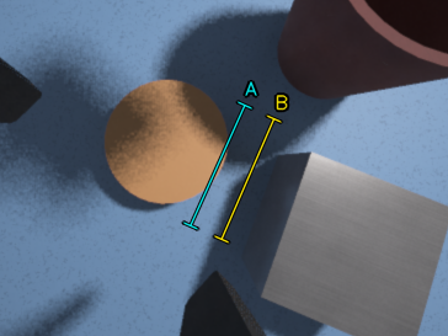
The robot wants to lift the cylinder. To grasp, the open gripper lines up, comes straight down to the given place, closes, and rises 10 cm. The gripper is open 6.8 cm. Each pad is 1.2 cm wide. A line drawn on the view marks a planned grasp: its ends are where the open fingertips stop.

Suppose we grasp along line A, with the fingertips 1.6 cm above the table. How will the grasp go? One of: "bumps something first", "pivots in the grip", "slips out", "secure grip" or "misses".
slips out
